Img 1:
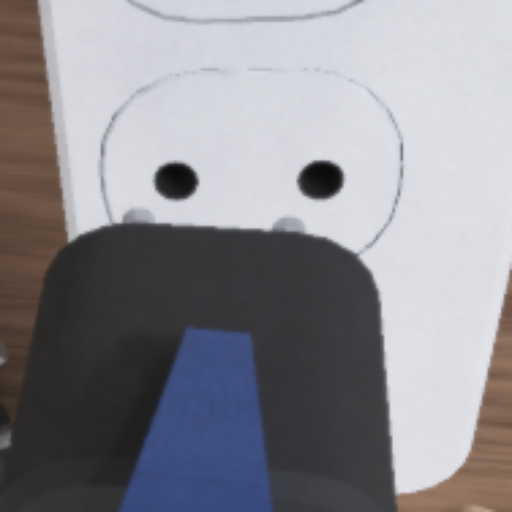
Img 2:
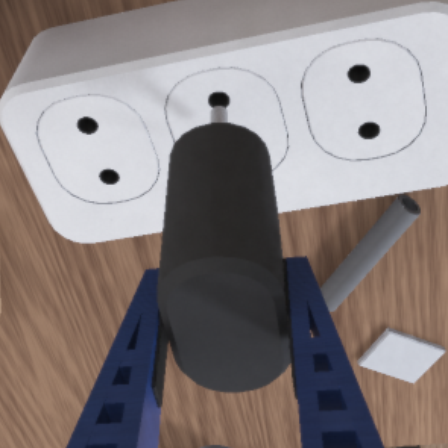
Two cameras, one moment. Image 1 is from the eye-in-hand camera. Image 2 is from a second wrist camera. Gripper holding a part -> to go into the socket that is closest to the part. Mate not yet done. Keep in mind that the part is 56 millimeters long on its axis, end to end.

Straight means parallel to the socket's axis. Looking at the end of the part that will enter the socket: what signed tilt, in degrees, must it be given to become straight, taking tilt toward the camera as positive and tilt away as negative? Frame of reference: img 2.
-2°
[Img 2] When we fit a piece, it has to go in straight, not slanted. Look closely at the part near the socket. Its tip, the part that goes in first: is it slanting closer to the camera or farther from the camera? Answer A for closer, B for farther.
A
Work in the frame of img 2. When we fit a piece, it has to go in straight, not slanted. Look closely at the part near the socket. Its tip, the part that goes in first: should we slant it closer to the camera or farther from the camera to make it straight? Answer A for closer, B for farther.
B
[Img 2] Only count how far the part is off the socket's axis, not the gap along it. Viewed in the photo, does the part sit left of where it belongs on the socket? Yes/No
Yes
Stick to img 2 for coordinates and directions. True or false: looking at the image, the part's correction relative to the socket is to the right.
True
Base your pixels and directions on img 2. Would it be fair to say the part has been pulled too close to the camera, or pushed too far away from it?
pulled
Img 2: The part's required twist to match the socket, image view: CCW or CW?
CCW
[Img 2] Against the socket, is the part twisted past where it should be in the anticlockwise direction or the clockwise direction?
clockwise
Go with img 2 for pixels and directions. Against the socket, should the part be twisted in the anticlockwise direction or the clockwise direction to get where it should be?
anticlockwise
